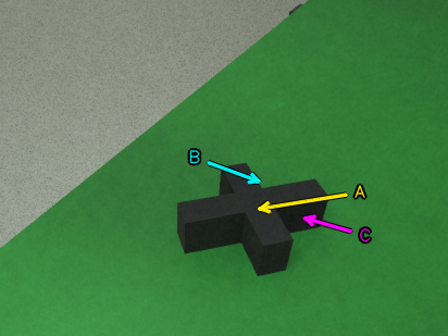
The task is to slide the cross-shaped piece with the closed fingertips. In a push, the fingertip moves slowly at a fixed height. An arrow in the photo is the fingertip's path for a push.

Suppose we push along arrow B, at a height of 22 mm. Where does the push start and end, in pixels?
From [208, 162] to [258, 181]

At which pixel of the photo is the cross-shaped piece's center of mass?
[251, 215]

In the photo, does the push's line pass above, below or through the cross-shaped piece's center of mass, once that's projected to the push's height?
Above it

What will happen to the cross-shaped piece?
It slides, and turns clockwise by about 25° (seen from above).
